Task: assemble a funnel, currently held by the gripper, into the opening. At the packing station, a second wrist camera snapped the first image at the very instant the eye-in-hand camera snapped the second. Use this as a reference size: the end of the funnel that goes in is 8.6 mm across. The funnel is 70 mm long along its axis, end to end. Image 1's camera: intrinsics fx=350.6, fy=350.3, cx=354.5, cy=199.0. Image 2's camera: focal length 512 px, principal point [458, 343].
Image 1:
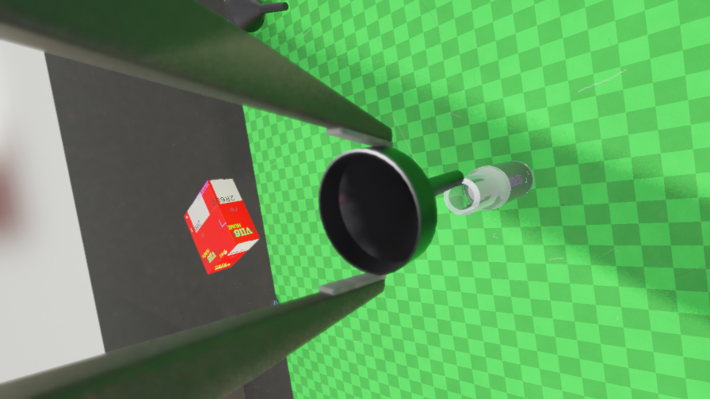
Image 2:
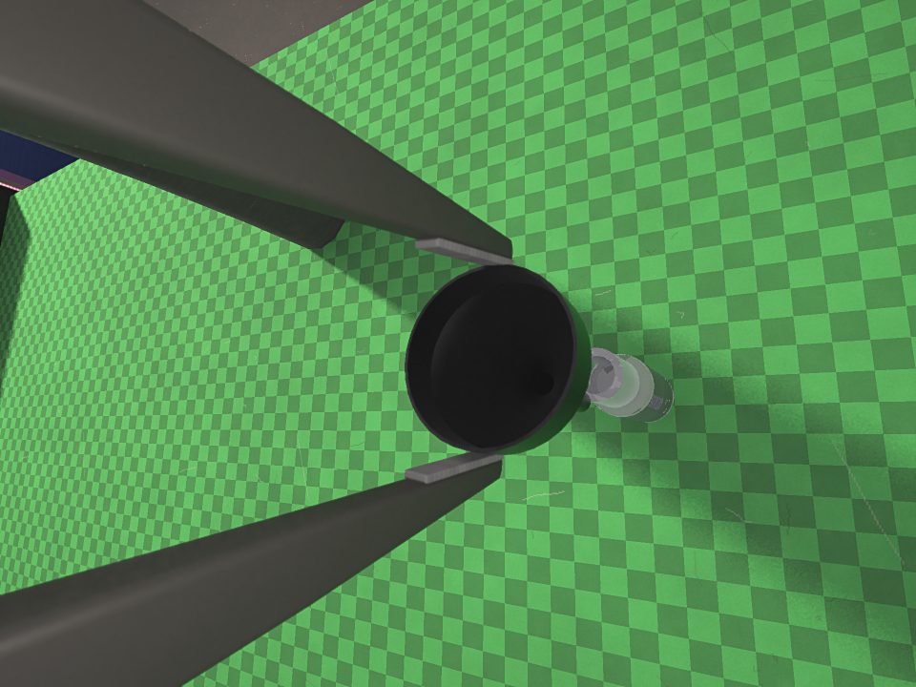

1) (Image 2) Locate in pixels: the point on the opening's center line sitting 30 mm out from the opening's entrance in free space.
[566, 362]
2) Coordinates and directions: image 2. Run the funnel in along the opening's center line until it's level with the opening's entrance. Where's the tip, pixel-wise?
[587, 403]
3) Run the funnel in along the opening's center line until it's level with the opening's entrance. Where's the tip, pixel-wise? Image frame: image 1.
[464, 175]
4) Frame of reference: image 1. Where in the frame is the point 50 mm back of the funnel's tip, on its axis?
[397, 200]
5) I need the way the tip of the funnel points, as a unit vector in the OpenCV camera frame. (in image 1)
[0.64, -0.21, 0.74]
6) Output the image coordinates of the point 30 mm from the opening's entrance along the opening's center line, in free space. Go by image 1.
[432, 206]
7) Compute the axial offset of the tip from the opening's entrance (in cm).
0.8 cm
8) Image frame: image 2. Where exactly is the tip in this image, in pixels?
[580, 401]
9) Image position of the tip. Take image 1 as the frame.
[457, 177]
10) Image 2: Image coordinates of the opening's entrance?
[595, 374]
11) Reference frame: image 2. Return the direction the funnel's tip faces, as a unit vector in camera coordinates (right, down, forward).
[0.50, 0.24, 0.83]
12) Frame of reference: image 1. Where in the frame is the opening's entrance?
[461, 196]
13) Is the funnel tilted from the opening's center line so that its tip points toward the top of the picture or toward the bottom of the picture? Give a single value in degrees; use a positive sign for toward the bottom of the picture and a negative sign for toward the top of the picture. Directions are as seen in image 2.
+4
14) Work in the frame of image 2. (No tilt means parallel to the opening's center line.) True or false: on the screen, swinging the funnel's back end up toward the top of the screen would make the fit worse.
True
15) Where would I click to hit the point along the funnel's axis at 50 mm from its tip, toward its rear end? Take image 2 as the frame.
[519, 372]
